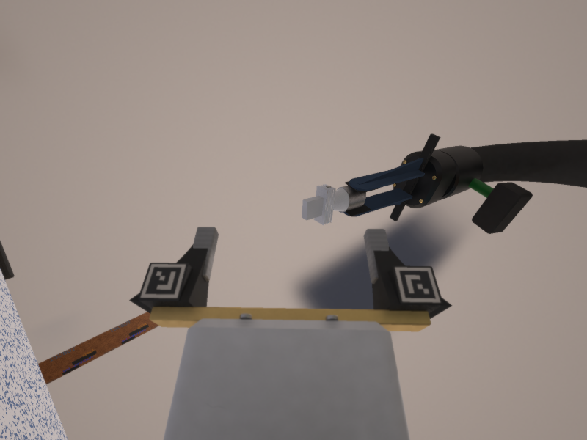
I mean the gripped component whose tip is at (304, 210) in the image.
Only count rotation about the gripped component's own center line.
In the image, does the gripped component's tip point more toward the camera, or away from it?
Toward
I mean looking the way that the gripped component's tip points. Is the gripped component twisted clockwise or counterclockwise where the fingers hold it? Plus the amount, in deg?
Clockwise, 12°
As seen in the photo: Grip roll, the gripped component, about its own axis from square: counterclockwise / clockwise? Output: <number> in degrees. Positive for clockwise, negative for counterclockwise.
-12
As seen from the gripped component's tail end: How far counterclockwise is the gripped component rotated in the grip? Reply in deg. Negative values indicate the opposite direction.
-12
